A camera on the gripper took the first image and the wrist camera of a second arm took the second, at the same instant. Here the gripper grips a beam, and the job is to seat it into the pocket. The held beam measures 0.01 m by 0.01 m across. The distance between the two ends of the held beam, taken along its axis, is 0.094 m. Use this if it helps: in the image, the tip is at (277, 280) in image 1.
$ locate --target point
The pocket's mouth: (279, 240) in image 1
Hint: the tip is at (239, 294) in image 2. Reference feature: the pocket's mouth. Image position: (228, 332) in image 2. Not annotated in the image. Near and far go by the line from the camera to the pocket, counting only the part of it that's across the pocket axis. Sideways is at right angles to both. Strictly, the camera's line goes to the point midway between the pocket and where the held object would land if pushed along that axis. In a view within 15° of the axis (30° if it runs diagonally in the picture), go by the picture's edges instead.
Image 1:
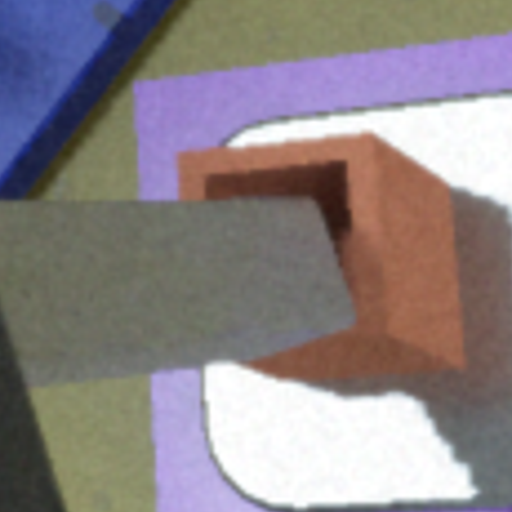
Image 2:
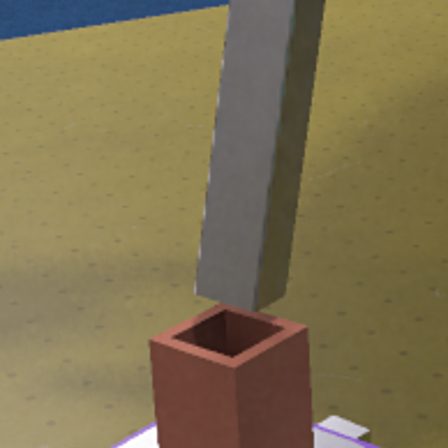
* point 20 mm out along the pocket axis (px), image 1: (192, 196)
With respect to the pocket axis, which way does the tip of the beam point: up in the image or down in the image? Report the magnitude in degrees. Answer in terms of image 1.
10.9° up
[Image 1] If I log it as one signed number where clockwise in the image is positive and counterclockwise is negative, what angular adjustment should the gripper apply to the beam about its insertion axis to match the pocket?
12.8°
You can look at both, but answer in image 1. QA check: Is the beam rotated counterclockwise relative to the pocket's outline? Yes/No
Yes
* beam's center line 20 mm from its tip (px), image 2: (257, 157)
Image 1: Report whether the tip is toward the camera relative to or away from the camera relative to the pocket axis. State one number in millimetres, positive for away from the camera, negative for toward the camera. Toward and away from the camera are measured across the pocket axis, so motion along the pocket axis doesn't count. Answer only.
-2.7
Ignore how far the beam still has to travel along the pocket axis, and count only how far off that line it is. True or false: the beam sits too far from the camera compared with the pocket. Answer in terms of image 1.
False
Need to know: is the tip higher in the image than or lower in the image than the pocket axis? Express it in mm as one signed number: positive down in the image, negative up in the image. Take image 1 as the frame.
2.9
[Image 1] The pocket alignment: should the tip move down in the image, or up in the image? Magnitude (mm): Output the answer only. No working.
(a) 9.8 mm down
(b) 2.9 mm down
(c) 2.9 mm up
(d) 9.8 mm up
c
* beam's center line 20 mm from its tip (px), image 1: (164, 288)
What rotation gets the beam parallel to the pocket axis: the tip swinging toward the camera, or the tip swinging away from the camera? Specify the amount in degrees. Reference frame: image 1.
0.5° away
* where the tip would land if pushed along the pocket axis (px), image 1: (294, 288)
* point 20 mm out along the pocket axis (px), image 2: (219, 196)
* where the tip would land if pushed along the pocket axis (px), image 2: (241, 321)
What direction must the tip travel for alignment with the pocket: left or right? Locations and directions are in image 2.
left
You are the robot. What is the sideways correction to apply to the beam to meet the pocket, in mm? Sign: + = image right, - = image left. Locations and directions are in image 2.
-1.9 mm
